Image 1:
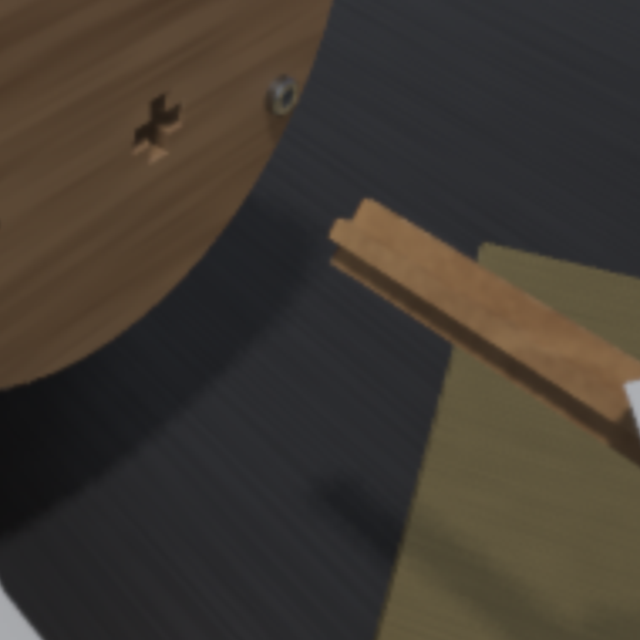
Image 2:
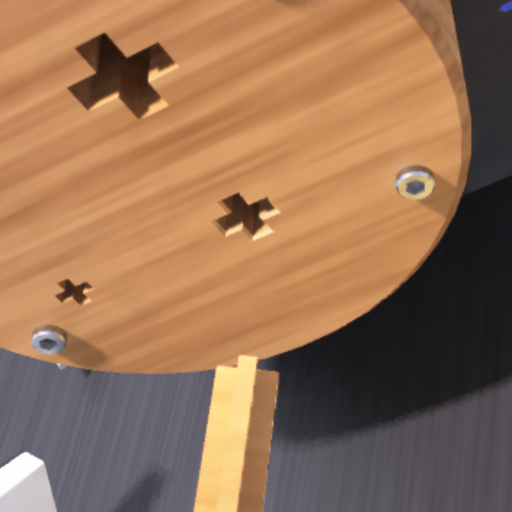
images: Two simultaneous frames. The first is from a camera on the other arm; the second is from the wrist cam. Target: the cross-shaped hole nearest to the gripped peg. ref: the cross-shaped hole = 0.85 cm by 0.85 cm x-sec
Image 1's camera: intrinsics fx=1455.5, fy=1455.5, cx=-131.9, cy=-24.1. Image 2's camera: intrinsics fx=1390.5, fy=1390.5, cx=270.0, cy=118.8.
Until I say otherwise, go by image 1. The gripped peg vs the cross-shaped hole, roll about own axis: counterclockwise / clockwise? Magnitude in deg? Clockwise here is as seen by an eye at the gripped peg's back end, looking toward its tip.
33.1° clockwise
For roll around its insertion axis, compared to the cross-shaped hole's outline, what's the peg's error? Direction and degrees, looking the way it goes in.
Clockwise 33.1°
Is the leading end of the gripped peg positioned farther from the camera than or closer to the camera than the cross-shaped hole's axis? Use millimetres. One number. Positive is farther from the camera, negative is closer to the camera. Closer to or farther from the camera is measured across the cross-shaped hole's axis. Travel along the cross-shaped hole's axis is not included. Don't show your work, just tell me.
0
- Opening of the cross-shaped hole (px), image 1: x=159, y=127
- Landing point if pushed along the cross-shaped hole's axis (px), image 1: x=159, y=132
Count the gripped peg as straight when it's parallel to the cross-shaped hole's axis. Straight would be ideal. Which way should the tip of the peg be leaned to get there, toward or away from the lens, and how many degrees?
Toward the lens, 5.8°
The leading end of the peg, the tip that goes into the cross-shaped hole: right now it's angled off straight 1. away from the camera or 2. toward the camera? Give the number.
1
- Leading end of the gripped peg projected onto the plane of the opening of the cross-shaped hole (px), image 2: x=248, y=220
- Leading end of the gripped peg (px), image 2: x=248, y=371
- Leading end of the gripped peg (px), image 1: x=350, y=230
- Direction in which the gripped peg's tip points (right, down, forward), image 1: [-0.53, -0.36, 0.77]
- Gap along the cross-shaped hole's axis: 27 mm
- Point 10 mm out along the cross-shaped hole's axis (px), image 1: x=225, y=160
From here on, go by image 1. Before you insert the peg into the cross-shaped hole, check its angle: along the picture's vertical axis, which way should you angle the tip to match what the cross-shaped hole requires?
Down
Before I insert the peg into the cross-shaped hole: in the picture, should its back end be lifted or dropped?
Lifted
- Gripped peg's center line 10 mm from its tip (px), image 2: x=238, y=439
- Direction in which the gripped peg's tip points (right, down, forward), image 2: [0.10, -0.70, 0.70]
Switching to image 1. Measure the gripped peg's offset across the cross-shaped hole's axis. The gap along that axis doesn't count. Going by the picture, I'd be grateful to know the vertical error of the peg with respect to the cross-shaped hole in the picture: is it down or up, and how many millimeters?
Down, 1 mm
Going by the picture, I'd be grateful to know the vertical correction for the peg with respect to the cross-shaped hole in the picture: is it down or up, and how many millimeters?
Up, 1 mm
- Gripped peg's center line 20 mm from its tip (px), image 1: x=507, y=329
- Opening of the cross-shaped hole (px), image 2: x=245, y=216
